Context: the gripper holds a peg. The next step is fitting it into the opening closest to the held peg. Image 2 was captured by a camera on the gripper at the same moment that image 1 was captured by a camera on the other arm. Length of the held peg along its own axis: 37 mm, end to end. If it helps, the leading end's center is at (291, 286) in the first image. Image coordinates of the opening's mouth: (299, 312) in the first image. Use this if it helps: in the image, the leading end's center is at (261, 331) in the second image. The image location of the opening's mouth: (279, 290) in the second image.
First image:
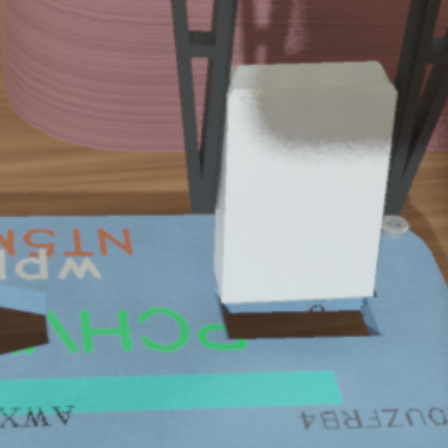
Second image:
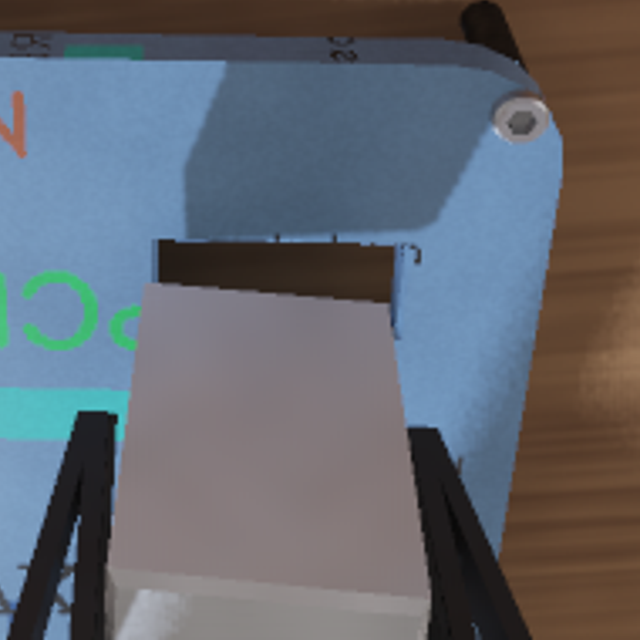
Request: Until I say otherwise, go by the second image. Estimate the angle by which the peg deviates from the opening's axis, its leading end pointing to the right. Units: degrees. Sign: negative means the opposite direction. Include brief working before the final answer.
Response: Leading end at (261, 331)
30 mm back along its center line: (262, 569)
If it were straight, that would be at (281, 600)
The difference has a component of 16.1 px to the left
At about 12.05 px/mm, that's 16.1 / 12.05 = 1.3 mm
Its rear end leans asin(1.3 / 30) = 2° that way, so its leading end points to the right
Answer: 2
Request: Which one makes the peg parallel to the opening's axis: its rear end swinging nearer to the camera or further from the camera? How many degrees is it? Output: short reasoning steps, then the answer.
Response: If it were straight, the peg would be seen about 45° from end-on
It's seen about 38° from end-on
Its rear end leans 45 - 38 = 7° nearer to the camera, so its leading end points further from the camera
Answer: further, 7 deg
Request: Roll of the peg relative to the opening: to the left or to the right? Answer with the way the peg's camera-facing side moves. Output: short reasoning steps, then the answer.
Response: Across its leading end, its midline runs from (150, 321) to (373, 341)
Matched to the opening, that would run from (150, 324) to (374, 337)
So it's rolled about 2° to the right
Answer: right
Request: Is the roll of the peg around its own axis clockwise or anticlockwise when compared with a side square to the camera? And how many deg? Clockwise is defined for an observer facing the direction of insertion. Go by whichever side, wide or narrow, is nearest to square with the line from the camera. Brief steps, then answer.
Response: Across its leading end, its midline runs from (150, 321) to (373, 341)
Square to the camera, that would run from (150, 328) to (374, 333)
So it's rolled about 5° clockwise
Answer: clockwise, 5 deg
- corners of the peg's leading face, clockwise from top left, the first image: (219, 275), (354, 269), (365, 297), (226, 303)
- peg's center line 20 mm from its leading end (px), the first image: (299, 178)
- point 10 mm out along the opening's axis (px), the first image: (308, 265)
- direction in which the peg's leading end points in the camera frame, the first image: [-0.01, 0.81, 0.59]
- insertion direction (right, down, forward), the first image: [-0.08, 0.74, 0.67]
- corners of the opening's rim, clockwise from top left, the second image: (158, 243), (406, 248), (396, 335), (156, 330)
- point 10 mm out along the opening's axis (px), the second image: (285, 361)
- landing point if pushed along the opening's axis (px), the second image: (258, 290)
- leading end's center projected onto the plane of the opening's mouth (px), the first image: (286, 313)
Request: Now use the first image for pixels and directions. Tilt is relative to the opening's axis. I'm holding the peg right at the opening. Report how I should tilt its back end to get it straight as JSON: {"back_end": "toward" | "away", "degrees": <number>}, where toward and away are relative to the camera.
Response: {"back_end": "toward", "degrees": 5}
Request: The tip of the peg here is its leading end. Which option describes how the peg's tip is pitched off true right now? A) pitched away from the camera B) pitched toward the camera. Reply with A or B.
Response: B
